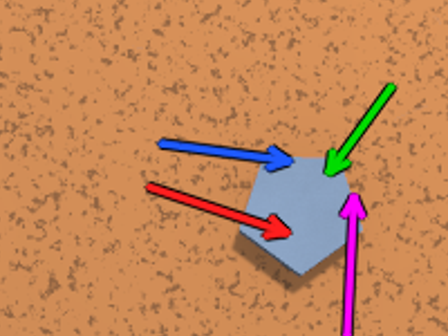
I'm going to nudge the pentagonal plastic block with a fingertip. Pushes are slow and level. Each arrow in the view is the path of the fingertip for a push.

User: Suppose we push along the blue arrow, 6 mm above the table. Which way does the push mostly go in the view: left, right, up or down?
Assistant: right

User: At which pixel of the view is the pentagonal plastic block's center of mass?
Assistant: (300, 211)

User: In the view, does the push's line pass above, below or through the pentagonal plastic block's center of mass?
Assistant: Above it

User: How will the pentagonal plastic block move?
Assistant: It slides, and turns clockwise by about 25° (seen from above).
